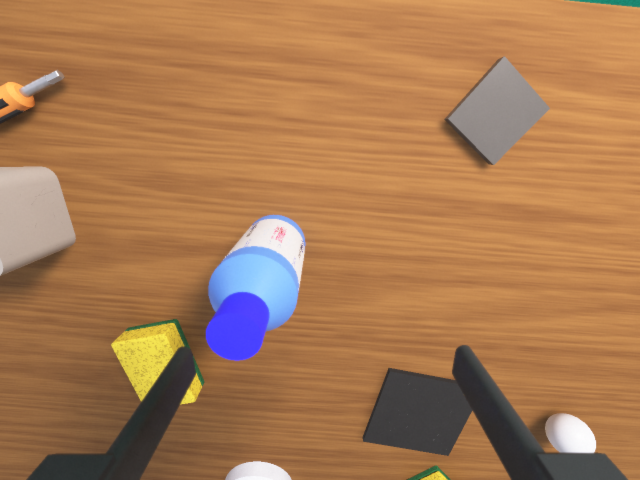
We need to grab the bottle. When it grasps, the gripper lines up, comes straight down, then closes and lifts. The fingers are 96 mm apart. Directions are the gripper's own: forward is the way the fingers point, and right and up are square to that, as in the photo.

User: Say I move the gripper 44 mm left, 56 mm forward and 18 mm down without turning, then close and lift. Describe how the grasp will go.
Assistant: It's held firmly, and lifts cleanly.

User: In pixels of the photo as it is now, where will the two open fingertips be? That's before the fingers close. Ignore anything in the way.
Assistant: [163, 317] and [329, 316]
